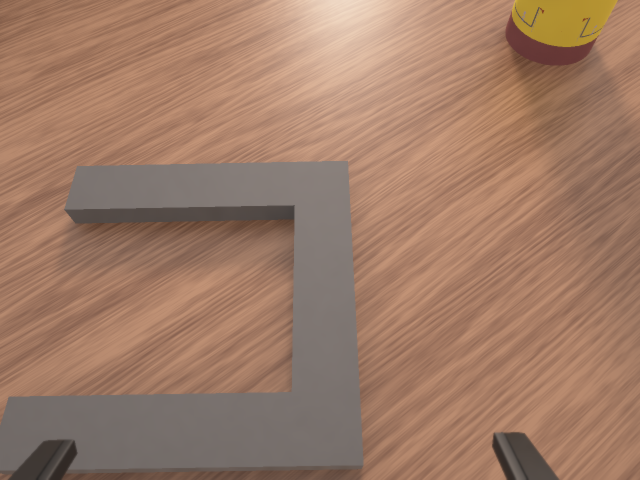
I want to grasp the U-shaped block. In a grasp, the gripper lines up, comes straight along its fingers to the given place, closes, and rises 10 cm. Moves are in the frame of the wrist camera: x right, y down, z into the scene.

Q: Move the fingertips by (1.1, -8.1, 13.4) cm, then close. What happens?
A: The fingers miss it, and close on air.

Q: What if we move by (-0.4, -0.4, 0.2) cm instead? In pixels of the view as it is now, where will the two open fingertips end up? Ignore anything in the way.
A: (65, 426) and (472, 419)

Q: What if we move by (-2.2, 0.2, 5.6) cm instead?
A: (92, 384) and (370, 379)

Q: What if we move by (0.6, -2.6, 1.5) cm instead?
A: (126, 320) and (494, 314)

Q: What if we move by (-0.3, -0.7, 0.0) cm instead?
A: (63, 414) and (478, 407)

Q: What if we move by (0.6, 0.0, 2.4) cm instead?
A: (141, 410) and (485, 404)

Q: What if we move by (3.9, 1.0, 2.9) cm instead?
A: (260, 438) and (592, 433)
